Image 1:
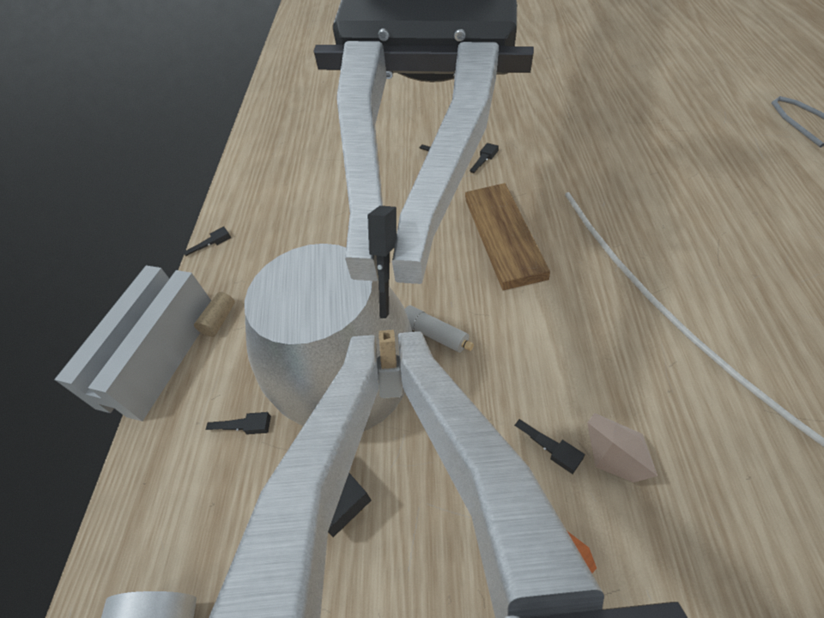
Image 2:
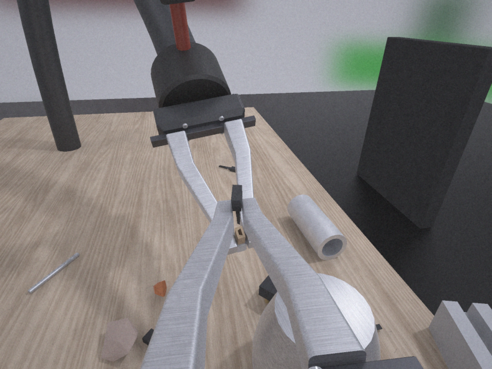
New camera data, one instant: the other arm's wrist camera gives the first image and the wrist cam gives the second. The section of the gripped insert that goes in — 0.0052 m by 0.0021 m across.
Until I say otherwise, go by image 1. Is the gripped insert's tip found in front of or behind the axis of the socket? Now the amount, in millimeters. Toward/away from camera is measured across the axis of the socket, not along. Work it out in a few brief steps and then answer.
Image 1: tip at x=385, y=315, socket at x=386, y=335
Image 2: tip at x=238, y=221, socket at x=240, y=232
Let g be the gap along the axis, d the offset away from image 1's camera, and s the offset to the right in image 1
s ≈ -0.1 mm
In image 1 it looks 7.1 mm out along the axis: 0.88 g + 0.48 d = 7.1
In image 2 it looks 7.4 mm out along the axis: 0.41 g - 0.86 d - 0.3 s = 7.4
Solving: g = 10.1 mm, d = -3.7 mm
Answer: in front, 3.7 mm
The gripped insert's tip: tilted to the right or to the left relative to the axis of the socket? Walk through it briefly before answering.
Tip at x=385, y=315
30 mm back along its center line: x=382, y=234
If it were straight, that would be at x=379, y=234
The difference has a component of 3.7 px to the right
At about 3.05 px/mm, that's 3.7 / 3.05 = 1.2 mm
Its back end leans asin(1.2 / 30) = 2° that way, so its tip points to the left
Answer: left
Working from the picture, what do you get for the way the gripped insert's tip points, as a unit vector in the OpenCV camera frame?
[0.00, 0.89, 0.45]
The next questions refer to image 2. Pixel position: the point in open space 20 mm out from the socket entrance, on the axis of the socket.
x=240, y=219
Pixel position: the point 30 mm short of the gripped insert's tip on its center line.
x=237, y=199
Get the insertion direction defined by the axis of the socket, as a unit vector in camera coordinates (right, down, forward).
[-0.03, 0.55, 0.83]
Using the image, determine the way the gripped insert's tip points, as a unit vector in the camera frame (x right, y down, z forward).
[0.01, 0.56, 0.83]
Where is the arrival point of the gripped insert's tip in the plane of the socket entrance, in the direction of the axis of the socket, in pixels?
x=238, y=227
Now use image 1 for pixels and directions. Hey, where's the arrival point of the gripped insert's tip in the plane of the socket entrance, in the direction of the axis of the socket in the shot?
x=386, y=340
